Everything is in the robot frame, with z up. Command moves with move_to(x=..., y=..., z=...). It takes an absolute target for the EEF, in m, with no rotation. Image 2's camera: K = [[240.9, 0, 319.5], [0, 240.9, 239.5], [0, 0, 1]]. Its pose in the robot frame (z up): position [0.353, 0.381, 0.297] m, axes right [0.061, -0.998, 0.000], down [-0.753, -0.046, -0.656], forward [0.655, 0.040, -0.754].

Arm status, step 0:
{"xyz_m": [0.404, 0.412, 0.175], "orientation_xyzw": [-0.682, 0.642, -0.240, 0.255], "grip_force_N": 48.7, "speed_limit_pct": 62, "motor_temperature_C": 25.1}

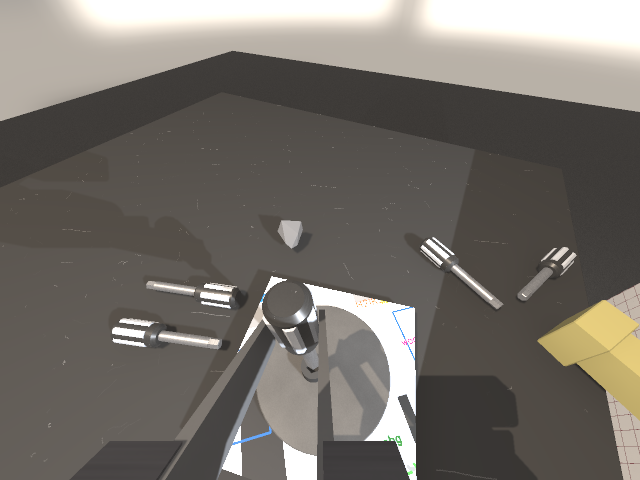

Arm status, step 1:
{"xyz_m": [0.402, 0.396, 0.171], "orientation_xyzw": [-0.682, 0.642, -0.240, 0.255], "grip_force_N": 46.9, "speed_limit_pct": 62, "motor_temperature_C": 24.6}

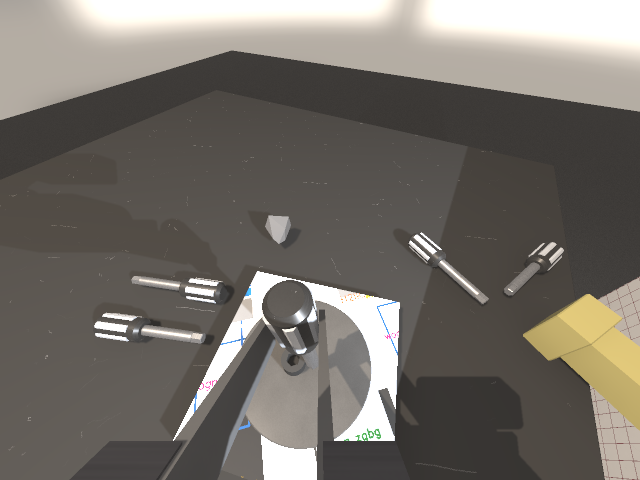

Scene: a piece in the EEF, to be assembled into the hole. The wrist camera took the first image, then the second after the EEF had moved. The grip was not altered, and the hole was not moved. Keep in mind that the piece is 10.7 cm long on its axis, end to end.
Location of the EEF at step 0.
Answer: [0.404, 0.412, 0.175]

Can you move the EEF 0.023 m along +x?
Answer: move_to(x=0.425, y=0.396, z=0.171)
